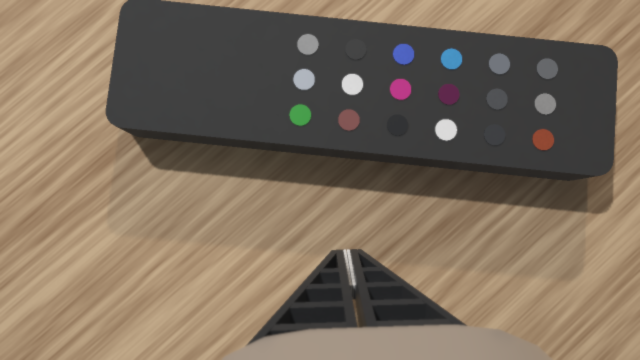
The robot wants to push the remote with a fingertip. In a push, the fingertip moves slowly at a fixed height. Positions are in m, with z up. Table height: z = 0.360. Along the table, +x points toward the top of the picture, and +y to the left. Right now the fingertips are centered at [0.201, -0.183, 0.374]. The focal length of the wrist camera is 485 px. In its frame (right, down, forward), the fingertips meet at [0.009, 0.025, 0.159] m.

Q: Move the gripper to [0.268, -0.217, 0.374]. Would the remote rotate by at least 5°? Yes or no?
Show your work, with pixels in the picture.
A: The push goes from [346, 256] to [444, 56].
In the picture, it goes mostly up.
The center of mass is at [361, 93]. Projected to the push's height, it's at [363, 88].
The push's line passes right of the center of mass.
Pushing up, right of the center of mass, turns it counterclockwise.
Answer: Yes
